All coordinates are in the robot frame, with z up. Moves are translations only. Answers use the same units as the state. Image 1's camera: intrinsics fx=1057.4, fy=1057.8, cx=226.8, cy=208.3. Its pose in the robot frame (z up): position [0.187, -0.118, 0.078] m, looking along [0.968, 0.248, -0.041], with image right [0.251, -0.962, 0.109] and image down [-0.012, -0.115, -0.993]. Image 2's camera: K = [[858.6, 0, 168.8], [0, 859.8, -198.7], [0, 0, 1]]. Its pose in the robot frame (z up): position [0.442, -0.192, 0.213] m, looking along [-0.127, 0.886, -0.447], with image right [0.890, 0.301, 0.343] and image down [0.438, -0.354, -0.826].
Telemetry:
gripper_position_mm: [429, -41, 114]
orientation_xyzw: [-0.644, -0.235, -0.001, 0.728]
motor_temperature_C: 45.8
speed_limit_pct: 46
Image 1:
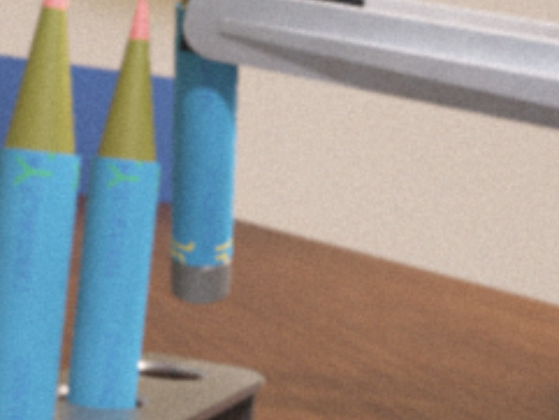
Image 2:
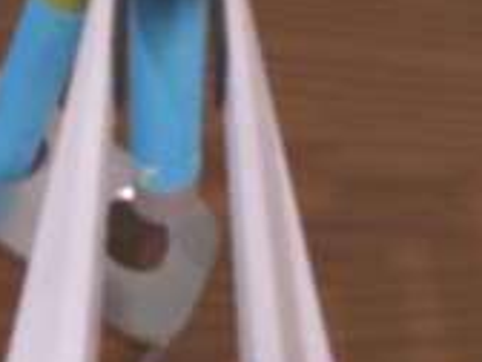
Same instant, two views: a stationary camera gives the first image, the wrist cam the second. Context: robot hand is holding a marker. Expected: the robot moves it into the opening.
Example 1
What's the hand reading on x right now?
429 mm
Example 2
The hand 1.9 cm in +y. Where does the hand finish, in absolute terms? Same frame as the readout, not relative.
[429, -22, 114]
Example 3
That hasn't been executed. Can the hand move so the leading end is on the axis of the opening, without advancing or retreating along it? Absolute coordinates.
[427, -35, 114]
